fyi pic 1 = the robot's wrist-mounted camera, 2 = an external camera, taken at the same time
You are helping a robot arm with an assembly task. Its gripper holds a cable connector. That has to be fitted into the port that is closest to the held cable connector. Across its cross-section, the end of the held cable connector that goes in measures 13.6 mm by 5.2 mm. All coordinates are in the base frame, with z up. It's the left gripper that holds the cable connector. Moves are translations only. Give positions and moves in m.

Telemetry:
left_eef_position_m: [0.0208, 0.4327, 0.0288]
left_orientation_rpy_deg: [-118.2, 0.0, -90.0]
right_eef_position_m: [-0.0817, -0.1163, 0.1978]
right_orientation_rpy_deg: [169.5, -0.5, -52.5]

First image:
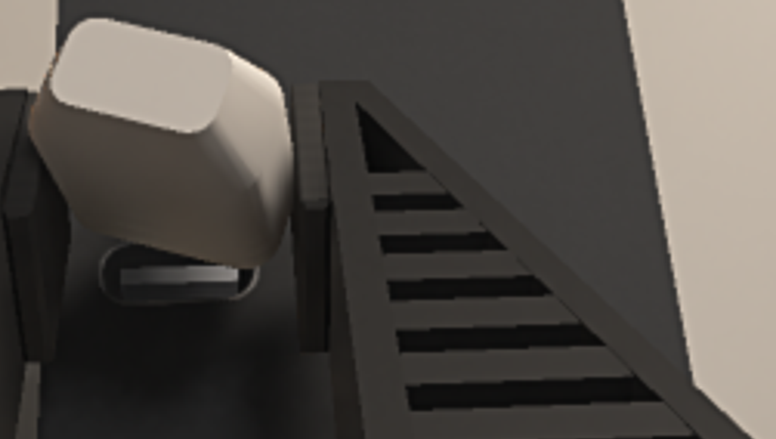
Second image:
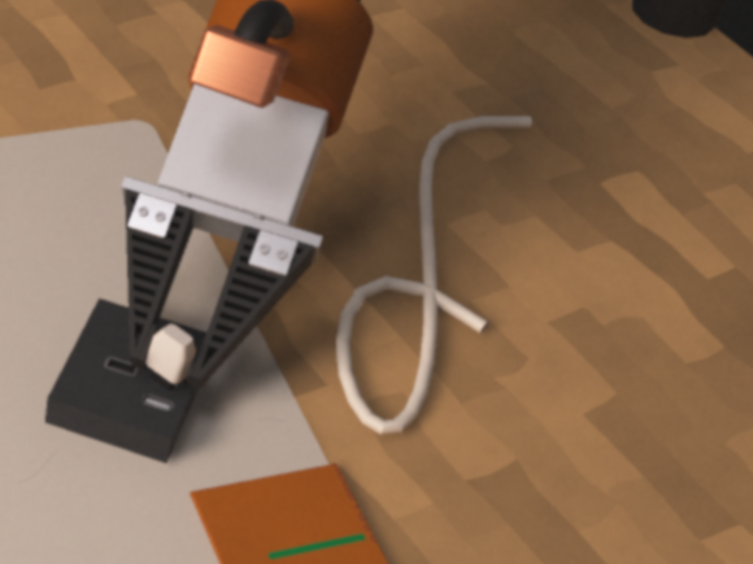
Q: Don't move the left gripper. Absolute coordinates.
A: [0.0208, 0.4327, 0.0288]

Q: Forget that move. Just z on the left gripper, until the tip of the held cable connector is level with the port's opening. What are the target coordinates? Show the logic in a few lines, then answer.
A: Now at [0.0208, 0.4327, 0.0288]
Move by [0.0000, 0.0000, -0.0022]
x: 0.0208 + 0.0000 = 0.0208
y: 0.4327 + 0.0000 = 0.4327
z: 0.0288 - 0.0022 = 0.0266
So: [0.0208, 0.4327, 0.0266]
